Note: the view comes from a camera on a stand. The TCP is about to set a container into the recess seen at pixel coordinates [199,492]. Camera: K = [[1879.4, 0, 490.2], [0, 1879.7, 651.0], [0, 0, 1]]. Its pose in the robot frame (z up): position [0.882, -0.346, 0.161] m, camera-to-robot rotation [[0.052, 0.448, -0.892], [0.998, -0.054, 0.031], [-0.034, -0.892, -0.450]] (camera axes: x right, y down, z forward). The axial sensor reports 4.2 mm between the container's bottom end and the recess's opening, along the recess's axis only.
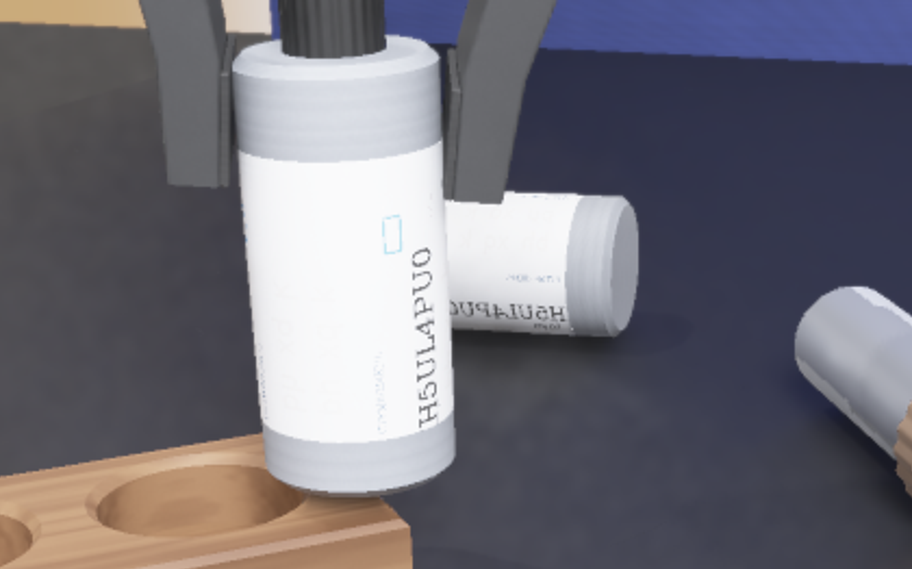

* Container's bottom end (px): (361, 465)
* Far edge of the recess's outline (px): (199, 456)
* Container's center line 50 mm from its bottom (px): (345, 220)
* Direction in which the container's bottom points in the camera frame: [0.03, 0.89, 0.45]
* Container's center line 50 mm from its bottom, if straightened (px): (343, 219)
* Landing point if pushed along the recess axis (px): (362, 484)

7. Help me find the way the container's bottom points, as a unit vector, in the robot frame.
[0.00, 0.00, -1.00]

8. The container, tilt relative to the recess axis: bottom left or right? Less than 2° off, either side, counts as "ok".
ok

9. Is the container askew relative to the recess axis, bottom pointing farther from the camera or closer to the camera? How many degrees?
Farther, 0.3°

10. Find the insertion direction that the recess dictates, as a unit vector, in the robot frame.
[0.00, 0.00, -1.00]
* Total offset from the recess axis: 33 mm
